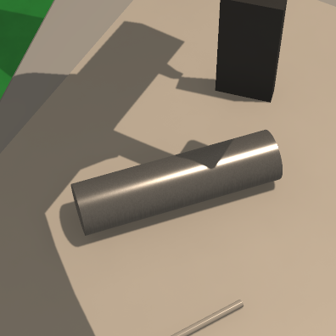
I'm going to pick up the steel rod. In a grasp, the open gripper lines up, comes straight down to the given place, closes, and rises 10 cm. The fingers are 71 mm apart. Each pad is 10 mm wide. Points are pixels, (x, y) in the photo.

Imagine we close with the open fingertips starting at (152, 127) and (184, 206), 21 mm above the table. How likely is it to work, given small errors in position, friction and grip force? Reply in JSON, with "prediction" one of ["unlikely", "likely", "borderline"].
{"prediction": "borderline"}
